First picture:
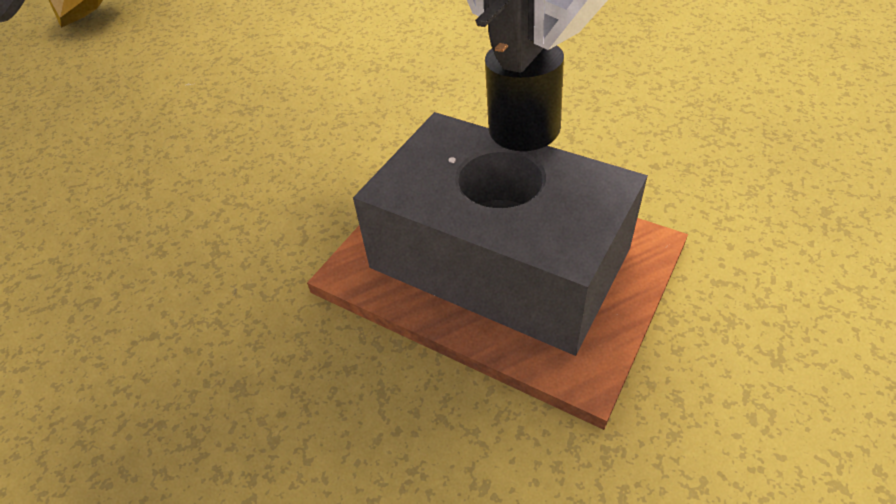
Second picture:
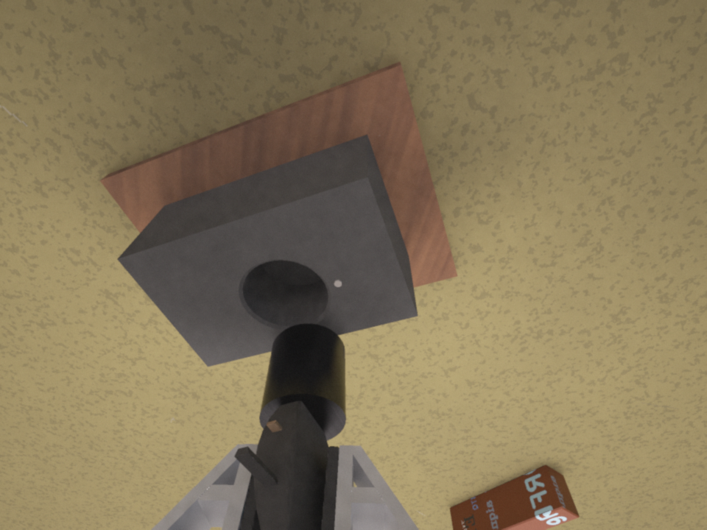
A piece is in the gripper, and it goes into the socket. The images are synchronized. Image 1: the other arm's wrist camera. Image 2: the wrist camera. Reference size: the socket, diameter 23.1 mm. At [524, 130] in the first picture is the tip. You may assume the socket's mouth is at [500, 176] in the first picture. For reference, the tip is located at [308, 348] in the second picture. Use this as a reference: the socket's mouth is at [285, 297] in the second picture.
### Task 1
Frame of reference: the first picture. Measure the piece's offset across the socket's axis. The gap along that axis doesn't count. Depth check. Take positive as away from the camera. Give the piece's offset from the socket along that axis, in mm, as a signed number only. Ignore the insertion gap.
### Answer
+14.7

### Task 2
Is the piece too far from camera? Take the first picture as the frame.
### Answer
Yes

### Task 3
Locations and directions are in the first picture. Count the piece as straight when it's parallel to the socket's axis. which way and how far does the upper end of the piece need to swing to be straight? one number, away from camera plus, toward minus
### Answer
-2°

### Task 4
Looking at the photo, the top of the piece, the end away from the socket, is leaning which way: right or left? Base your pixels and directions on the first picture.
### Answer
left

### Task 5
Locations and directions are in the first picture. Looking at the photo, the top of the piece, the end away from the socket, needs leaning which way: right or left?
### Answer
right

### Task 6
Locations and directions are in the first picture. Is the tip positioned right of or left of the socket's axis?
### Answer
Right
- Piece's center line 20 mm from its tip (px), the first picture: [524, 66]
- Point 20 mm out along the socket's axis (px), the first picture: [500, 115]
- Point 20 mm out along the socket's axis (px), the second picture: [270, 354]
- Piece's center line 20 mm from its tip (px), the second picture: [303, 410]
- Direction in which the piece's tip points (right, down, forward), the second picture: [-0.03, -0.58, 0.81]
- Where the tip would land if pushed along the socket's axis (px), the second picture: [310, 337]
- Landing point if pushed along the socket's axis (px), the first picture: [523, 142]

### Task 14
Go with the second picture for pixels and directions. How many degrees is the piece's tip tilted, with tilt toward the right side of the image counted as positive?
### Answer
-3°

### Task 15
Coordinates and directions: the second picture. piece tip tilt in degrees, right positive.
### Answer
-3

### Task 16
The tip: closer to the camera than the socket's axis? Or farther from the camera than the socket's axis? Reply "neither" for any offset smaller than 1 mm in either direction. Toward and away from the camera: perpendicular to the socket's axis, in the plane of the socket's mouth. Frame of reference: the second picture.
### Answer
Farther
